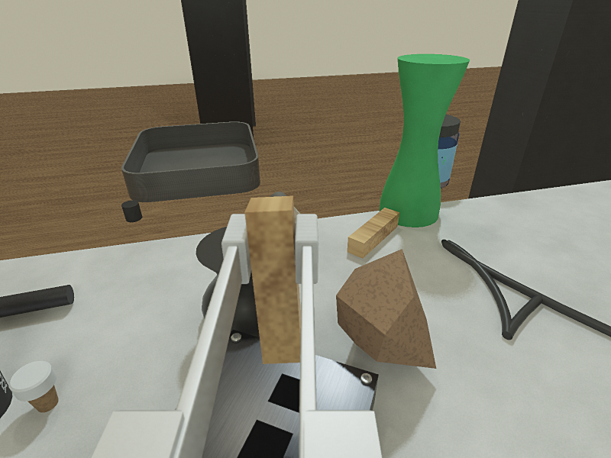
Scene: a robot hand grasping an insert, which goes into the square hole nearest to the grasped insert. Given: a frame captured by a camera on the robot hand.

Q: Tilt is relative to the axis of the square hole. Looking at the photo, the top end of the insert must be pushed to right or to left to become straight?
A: right
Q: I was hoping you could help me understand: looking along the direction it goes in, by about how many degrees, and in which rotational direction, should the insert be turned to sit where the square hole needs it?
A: 21° clockwise
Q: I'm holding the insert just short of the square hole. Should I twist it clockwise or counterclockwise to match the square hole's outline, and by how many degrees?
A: Clockwise, 21 degrees.
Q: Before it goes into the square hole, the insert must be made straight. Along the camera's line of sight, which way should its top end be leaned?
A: Toward the camera
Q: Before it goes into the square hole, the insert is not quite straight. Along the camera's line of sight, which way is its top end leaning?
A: Away from the camera
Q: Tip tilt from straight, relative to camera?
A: 10° toward the camera.
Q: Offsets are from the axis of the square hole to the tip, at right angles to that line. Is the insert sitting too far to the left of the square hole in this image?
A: Yes
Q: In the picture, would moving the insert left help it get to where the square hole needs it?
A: No
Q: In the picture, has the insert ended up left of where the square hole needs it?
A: Yes
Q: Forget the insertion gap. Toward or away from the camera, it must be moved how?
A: Away from the camera
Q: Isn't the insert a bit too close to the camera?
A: Yes
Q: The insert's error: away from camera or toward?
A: Toward the camera.
